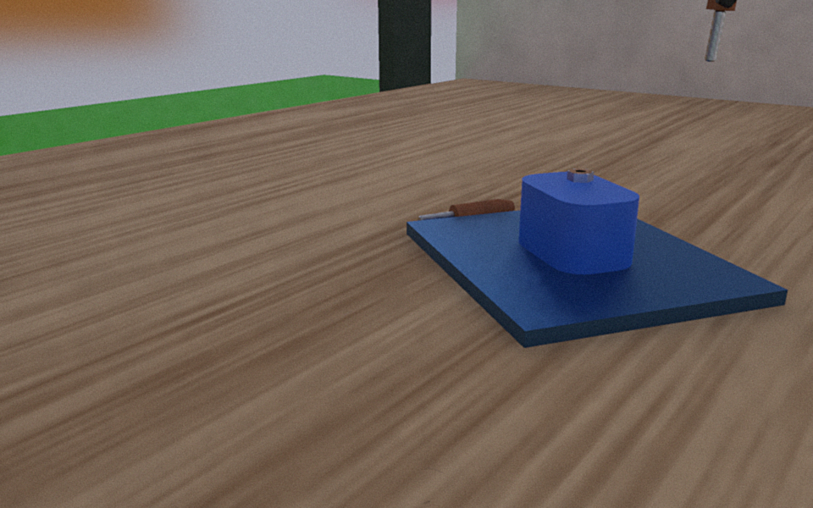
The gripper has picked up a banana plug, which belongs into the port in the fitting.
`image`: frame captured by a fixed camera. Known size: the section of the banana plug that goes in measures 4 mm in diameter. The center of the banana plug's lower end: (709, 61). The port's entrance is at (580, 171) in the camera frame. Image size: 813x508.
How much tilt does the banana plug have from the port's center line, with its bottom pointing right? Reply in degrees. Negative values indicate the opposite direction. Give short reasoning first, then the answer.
Bottom at (709, 61)
10 mm back along its center line: (715, 33)
If it were straight, that would be at (713, 33)
The difference has a component of 1.7 px right
At about 2.95 px/mm, that's 1.7 / 2.95 = 0.6 mm
Its rear end leans asin(0.6 / 10) = 3° that way, so its bottom points left
So: -3

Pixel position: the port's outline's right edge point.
(586, 171)

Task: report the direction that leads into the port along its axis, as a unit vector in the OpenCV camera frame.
[0.00, 0.94, 0.35]

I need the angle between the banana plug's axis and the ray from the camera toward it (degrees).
85 degrees

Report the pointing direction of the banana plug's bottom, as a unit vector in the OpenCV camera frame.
[-0.05, 0.93, 0.37]

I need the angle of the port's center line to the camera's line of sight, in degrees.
77 degrees

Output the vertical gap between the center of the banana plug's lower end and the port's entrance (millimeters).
43.4 mm

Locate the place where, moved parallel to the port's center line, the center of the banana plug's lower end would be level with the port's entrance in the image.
(693, 175)
